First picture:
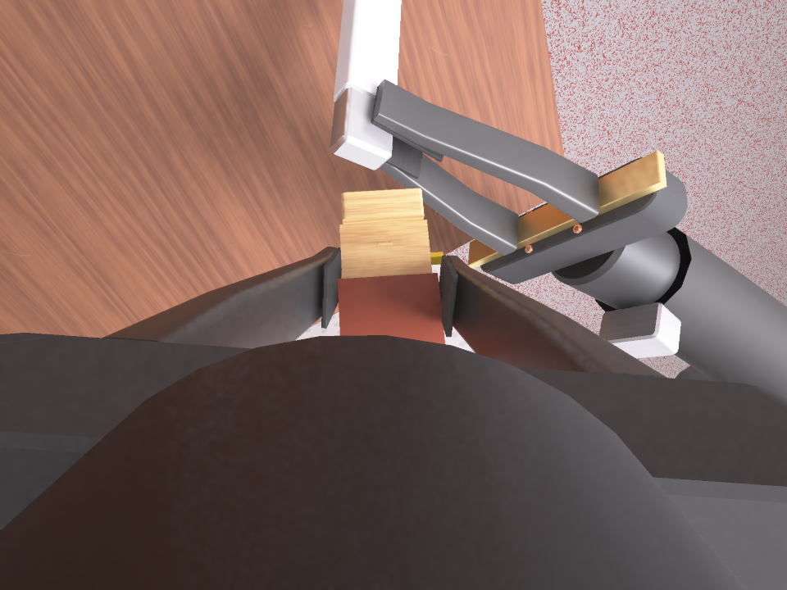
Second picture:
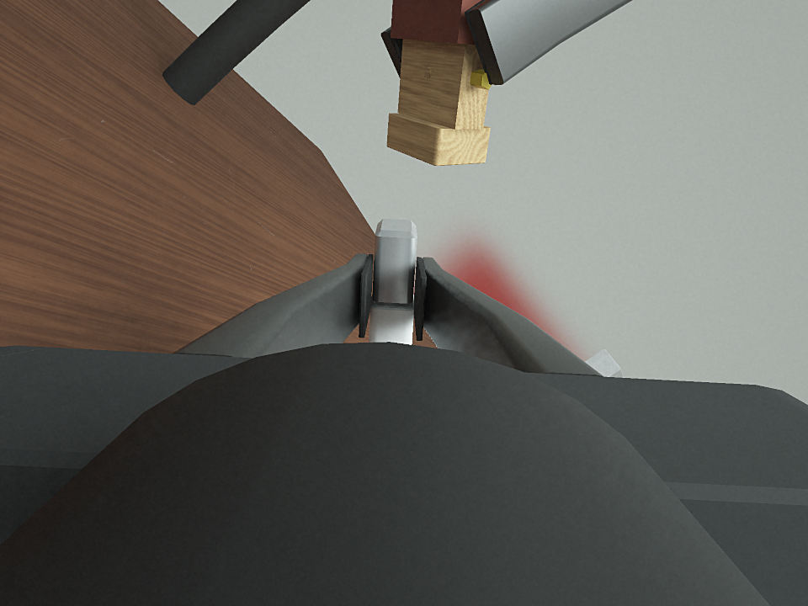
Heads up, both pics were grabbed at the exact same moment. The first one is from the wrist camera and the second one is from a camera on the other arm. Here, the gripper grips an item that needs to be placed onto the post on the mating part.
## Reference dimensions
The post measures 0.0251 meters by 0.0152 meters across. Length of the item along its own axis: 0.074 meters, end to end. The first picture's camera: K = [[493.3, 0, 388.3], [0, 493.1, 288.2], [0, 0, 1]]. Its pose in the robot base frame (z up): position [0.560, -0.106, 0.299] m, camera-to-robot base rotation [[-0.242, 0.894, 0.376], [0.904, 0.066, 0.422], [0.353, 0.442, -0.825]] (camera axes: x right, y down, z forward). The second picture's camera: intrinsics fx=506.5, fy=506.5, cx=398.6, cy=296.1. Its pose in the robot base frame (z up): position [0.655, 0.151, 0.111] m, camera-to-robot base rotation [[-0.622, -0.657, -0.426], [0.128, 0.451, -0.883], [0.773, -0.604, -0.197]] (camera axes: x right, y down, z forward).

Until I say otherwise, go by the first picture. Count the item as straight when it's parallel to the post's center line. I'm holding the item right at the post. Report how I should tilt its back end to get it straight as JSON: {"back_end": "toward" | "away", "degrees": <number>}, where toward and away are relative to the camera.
{"back_end": "toward", "degrees": 2}
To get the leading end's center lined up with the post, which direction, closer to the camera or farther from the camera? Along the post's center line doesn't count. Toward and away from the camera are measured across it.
farther
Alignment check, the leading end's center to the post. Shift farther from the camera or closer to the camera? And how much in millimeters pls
farther, 8 mm
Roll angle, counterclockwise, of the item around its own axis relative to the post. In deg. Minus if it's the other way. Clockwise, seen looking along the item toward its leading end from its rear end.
32
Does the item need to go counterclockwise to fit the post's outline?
No
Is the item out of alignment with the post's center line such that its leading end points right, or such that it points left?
left
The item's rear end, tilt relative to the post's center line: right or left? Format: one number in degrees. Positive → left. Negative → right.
-7
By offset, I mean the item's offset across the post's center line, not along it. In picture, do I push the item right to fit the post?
No
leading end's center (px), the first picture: (381, 202)
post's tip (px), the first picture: (360, 156)
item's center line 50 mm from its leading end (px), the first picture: (390, 321)
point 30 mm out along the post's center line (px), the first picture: (355, 217)
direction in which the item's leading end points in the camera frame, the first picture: [-0.07, -0.95, 0.29]
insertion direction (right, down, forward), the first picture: [0.05, -0.94, 0.34]
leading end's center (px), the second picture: (434, 154)
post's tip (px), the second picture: (396, 224)
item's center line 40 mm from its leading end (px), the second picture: (448, 24)
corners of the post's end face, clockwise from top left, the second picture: (382, 218), (411, 220), (412, 231), (380, 229)
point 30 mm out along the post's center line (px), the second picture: (401, 141)
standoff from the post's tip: 26 mm
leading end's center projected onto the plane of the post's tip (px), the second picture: (428, 229)
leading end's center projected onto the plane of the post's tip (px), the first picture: (384, 147)
